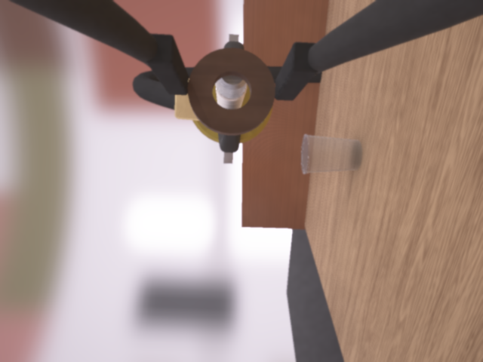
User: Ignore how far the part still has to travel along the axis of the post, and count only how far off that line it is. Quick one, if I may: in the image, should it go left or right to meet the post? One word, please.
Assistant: right

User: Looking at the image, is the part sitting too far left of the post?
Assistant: Yes

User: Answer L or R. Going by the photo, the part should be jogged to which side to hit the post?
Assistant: R

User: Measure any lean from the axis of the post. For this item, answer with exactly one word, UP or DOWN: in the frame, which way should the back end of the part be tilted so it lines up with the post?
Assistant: DOWN

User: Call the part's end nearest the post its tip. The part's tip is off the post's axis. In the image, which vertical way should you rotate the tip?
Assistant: Up

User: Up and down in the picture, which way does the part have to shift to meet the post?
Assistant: Up

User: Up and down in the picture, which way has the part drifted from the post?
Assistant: Down
